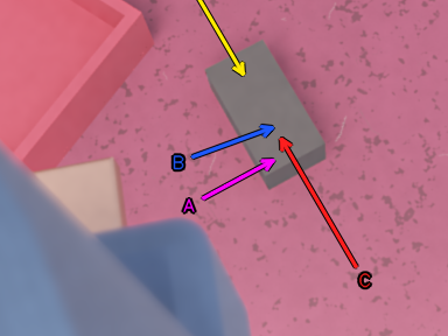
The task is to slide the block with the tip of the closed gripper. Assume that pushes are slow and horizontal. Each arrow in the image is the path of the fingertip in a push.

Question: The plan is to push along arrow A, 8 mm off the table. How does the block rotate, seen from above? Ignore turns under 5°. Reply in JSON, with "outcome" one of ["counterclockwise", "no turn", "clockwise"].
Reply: {"outcome": "counterclockwise"}
